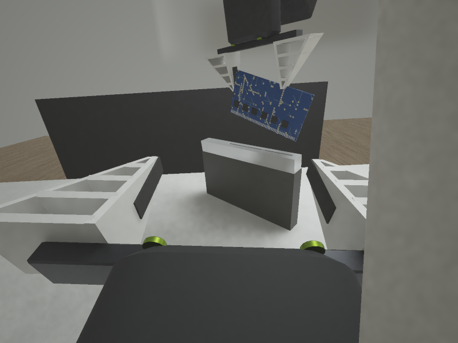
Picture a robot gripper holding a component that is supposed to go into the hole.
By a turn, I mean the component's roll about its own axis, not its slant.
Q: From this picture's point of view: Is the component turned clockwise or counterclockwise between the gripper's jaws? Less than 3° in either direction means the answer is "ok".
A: counterclockwise
